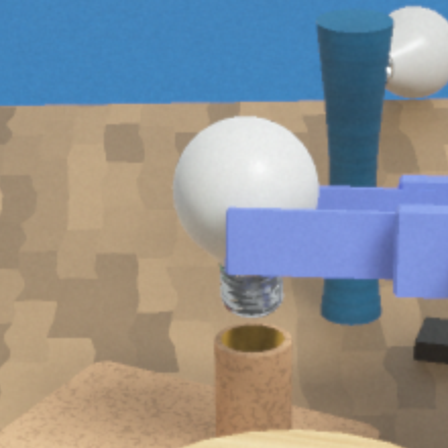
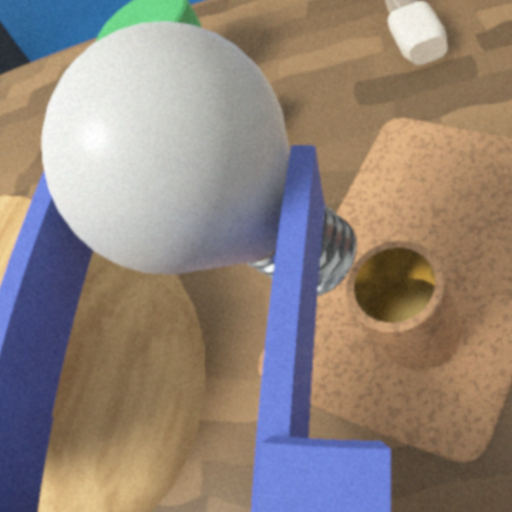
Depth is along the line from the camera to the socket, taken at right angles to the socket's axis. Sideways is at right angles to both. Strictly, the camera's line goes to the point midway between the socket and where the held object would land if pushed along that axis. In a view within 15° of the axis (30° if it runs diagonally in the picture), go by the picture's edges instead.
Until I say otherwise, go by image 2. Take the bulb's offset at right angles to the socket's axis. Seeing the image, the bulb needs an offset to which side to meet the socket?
The right

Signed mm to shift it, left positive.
-8.9 mm

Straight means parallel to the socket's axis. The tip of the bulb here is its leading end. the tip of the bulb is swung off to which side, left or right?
right

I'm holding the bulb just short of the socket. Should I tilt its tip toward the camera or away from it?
Away from the camera.

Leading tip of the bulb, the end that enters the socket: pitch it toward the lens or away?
Away
